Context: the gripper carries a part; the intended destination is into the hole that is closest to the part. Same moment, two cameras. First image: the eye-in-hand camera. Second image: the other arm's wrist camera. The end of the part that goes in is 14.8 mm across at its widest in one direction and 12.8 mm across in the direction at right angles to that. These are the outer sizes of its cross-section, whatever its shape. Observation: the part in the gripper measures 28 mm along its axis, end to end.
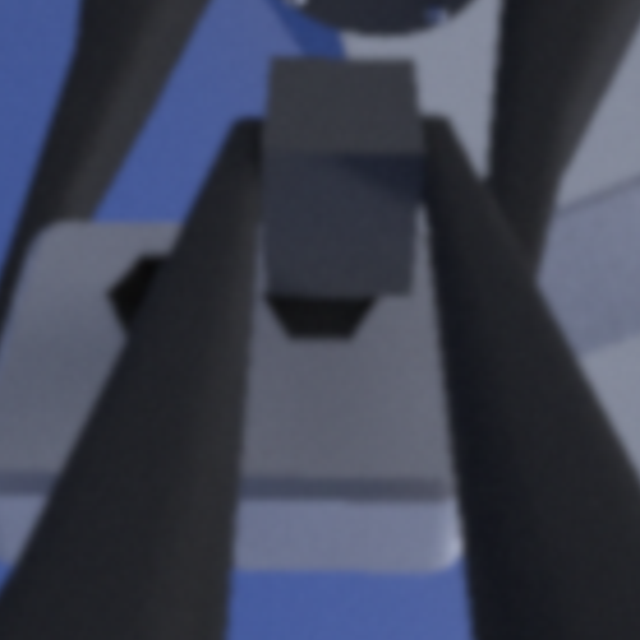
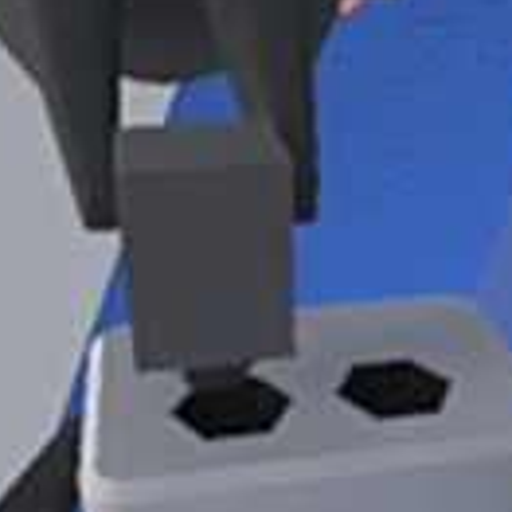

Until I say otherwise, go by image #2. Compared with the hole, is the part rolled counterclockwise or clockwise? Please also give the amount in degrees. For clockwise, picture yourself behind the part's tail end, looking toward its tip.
0°
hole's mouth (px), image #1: (320, 297)
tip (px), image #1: (336, 274)
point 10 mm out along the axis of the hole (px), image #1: (321, 243)
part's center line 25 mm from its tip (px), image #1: (342, 122)
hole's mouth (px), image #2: (232, 406)
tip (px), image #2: (213, 370)
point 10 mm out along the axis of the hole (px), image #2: (228, 333)
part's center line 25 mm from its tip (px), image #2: (199, 170)
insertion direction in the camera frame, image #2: [0.01, 0.90, 0.44]
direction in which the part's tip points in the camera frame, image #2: [0.00, 0.90, 0.44]
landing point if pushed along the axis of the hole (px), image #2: (216, 405)
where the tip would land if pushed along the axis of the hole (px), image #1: (335, 300)
